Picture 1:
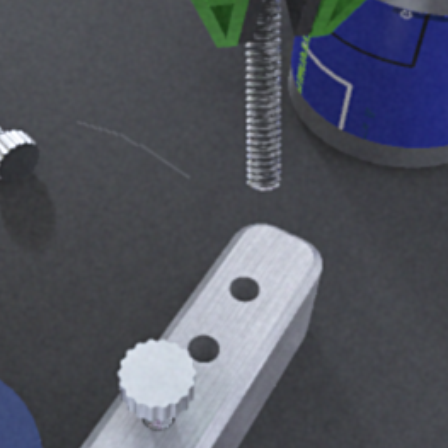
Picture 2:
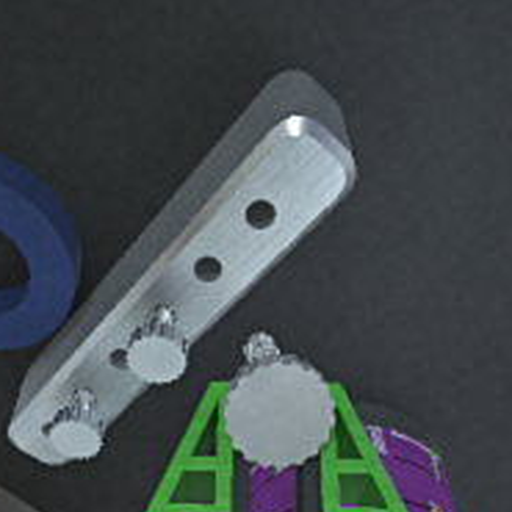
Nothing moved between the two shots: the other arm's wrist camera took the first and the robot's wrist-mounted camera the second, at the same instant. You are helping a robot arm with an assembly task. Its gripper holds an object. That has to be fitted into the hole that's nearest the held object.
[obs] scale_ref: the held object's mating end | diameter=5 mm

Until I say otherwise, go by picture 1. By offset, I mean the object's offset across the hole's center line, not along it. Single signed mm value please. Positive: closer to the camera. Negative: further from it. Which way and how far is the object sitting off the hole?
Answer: 4.4
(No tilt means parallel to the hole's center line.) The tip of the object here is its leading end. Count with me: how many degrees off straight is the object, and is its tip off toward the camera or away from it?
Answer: 25 degrees, toward the camera.
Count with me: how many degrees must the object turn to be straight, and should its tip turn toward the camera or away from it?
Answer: 25 degrees, away from the camera.
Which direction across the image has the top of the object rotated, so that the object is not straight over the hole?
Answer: Left
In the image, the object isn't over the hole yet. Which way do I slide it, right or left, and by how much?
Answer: Left, 1.1 mm
